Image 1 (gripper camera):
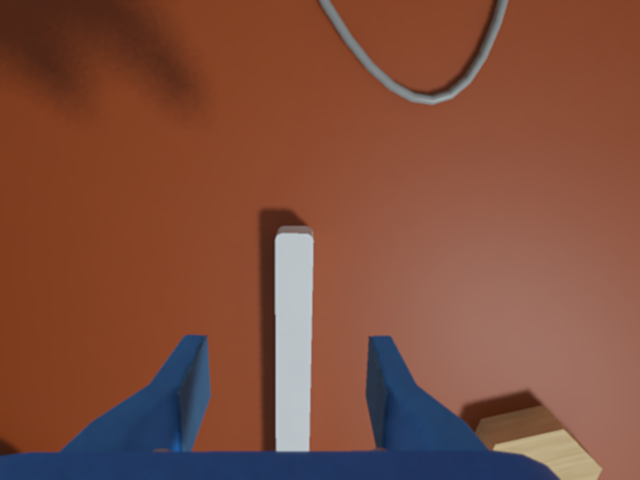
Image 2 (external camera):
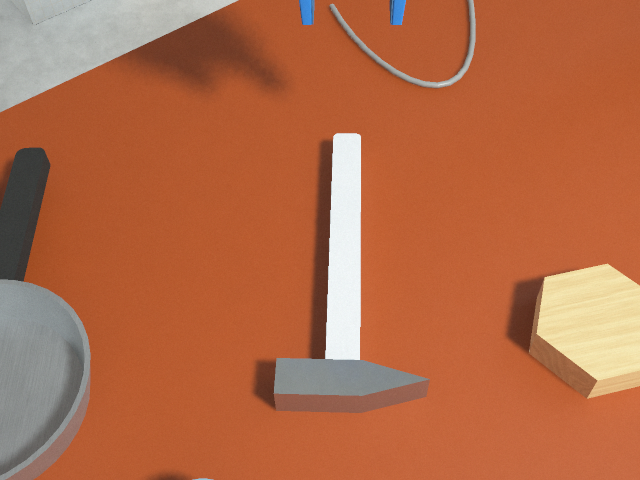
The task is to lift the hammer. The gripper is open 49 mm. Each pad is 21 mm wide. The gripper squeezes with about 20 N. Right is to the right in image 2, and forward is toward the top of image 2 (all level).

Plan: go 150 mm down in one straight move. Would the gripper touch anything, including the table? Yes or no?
Yes
